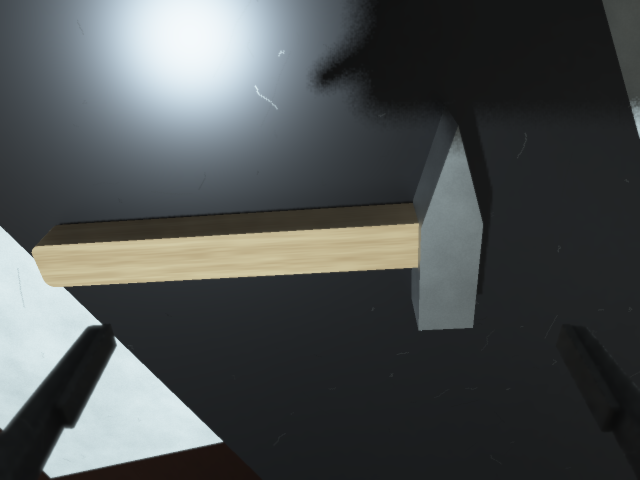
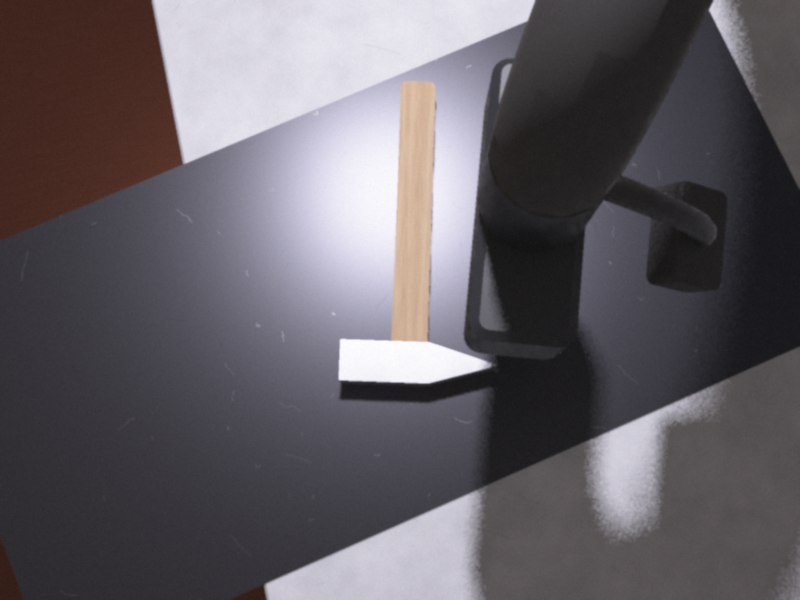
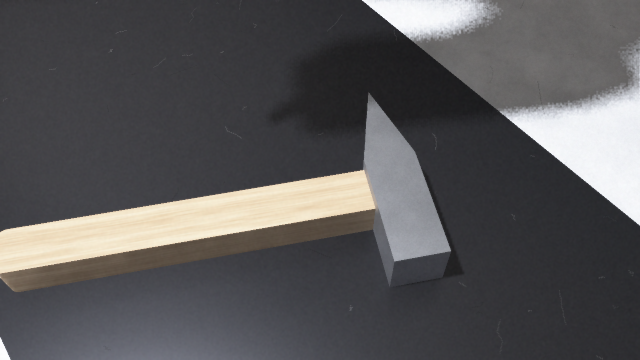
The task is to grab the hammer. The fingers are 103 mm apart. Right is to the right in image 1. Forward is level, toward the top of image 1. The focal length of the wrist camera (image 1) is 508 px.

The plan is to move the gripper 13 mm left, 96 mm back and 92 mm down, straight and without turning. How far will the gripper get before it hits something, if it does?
All the way

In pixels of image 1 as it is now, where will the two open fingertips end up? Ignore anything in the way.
(198, 354) and (410, 354)

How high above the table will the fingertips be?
58 mm

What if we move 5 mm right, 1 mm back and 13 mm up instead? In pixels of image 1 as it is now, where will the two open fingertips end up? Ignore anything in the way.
(117, 377) and (604, 379)

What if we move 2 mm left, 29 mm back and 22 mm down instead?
(152, 357) and (498, 358)

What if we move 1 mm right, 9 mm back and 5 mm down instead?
(135, 345) and (547, 346)

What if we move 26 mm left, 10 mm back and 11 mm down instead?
(38, 333) and (429, 333)

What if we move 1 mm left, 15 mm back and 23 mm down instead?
(151, 318) and (511, 318)

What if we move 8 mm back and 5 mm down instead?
(129, 344) and (541, 345)
